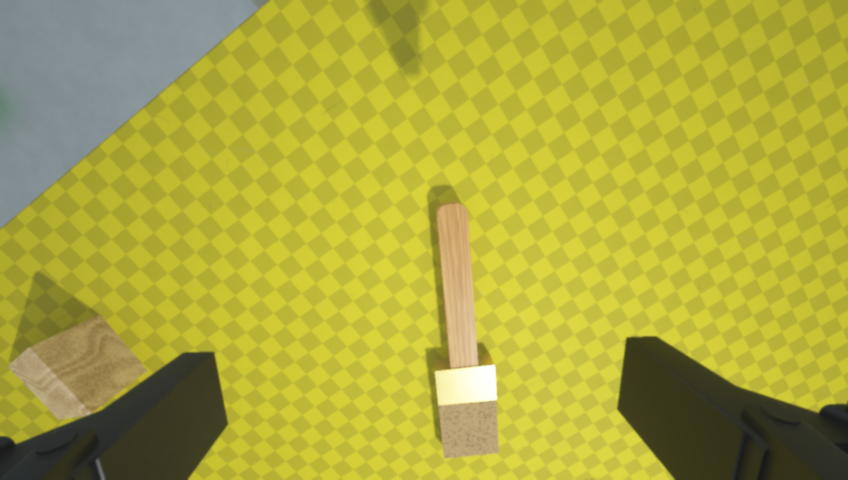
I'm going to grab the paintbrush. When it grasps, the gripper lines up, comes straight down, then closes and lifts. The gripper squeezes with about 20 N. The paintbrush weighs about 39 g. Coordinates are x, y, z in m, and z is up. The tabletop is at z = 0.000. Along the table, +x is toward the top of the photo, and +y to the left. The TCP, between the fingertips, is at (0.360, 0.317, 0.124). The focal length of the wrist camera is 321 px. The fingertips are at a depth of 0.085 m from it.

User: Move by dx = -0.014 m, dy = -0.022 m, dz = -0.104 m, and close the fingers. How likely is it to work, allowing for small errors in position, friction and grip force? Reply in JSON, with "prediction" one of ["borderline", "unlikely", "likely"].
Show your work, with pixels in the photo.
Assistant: Open fingertips: (367, 289) and (546, 284)
Their height above the table: 0.020 m
Way in: clear.
Between the pads: nothing. They close 0.008 m short of it.
Answer: {"prediction": "unlikely"}

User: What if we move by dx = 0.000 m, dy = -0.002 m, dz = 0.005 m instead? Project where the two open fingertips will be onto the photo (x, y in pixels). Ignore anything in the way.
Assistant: (220, 401) and (641, 385)

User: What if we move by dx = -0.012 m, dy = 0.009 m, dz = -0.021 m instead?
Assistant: (237, 378) and (552, 366)

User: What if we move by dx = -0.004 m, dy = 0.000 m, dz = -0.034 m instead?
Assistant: (277, 337) and (563, 327)

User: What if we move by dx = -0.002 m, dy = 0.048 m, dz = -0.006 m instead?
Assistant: (58, 382) and (439, 368)
